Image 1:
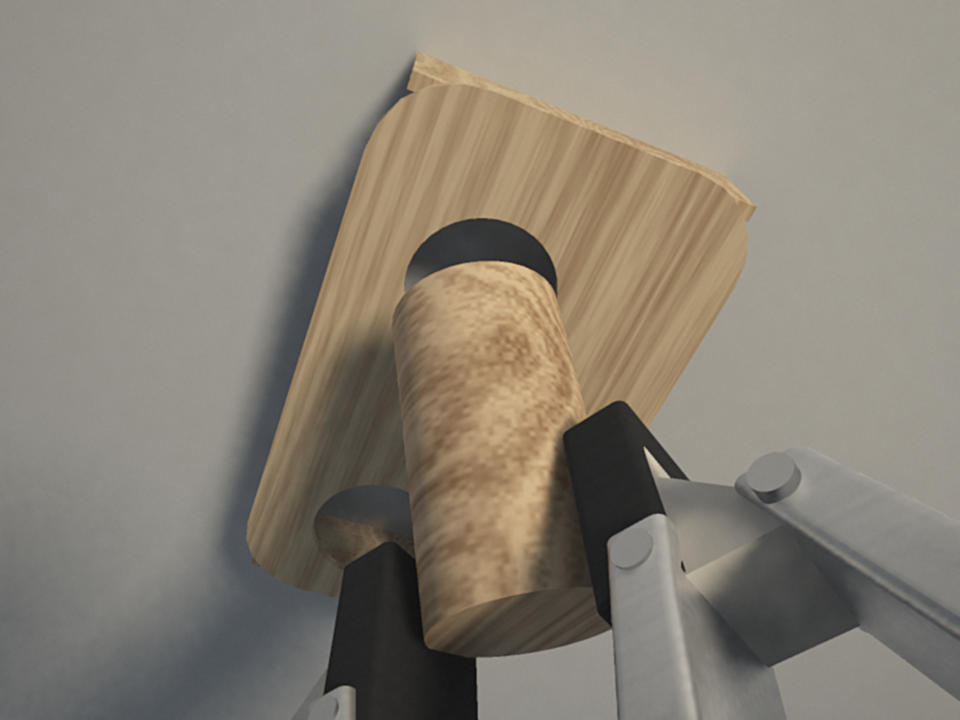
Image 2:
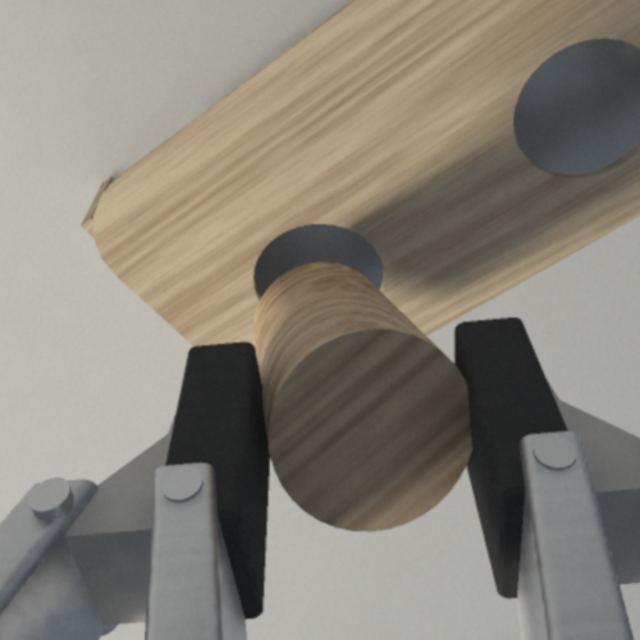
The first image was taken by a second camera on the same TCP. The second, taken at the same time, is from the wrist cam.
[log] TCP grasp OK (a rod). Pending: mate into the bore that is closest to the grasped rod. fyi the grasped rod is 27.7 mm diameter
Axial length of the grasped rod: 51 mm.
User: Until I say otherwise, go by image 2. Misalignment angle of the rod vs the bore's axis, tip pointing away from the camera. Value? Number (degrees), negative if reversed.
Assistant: 24
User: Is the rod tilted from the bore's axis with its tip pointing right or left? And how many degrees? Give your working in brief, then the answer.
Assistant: Tip at (321, 330)
50 mm back along its center line: (372, 429)
If it were straight, that would be at (330, 557)
The difference has a component of 45.5 px right
At about 7.31 px/mm, that's 45.5 / 7.31 = 6.2 mm
Its back end leans asin(6.2 / 50) = 7° that way, so its tip points left
Answer: left, 7°
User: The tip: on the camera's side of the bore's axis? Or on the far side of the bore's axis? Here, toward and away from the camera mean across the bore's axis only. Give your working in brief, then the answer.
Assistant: Image 2: tip at (321, 330), bore at (319, 280)
Image 1: tip at (475, 318), bore at (480, 291)
Let g be the gap along the axis, d the offset away from image 2's camera, and s the offset to the right in image 2
s ≈ 0.1 mm
In image 2 it looks 10.0 mm out along the axis: 0.58 g + 0.81 d = 10.0
In image 1 it looks 4.4 mm out along the axis: 0.43 g - 0.78 d + 0.45 s = 4.4
Solving: g = 14.1 mm, d = 2.2 mm
Answer: far side
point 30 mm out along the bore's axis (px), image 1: (486, 378)
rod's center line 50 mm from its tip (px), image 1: (529, 618)
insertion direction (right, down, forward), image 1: [-0.02, -0.51, 0.86]
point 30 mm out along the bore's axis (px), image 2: (322, 376)
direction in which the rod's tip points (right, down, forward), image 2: [-0.13, -0.12, 0.98]
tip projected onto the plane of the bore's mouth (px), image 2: (319, 288)
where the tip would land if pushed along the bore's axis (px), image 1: (473, 282)
